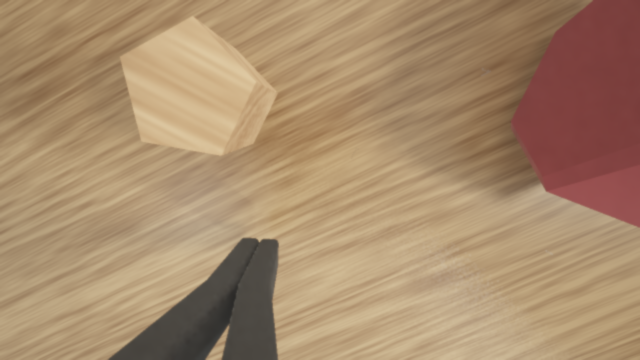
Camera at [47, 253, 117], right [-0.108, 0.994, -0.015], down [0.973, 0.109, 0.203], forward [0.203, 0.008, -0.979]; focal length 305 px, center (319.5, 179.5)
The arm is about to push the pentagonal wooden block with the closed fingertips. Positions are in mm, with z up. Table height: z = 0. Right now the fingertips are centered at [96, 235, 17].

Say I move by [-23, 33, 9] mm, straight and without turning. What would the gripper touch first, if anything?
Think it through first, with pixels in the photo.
Path of the gripper's tip: [259, 253] to [365, 208]
Height above the table: 17 mm to 26 mm
Nothing is in the way.
Answer: Nothing

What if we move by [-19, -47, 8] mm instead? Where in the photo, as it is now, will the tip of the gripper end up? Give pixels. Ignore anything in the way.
[109, 191]

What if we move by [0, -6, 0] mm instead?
[243, 251]

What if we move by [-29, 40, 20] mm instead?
[399, 203]
